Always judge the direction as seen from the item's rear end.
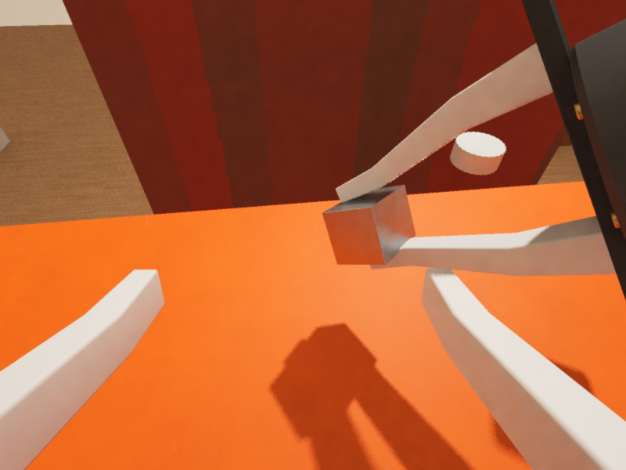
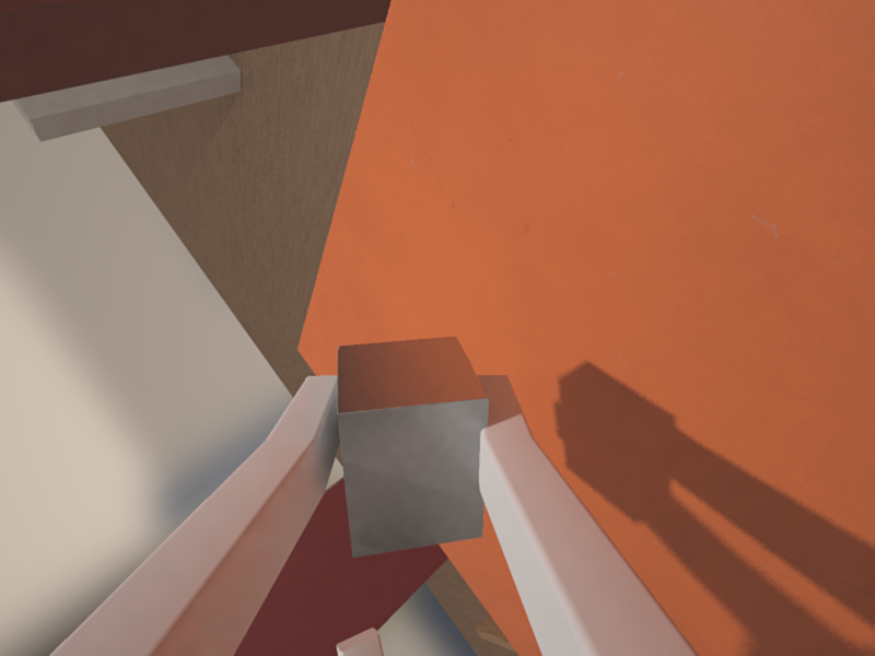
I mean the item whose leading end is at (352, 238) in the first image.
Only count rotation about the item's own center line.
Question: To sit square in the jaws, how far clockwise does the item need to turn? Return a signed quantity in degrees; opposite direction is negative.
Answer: +11

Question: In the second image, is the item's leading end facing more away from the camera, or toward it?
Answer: Away
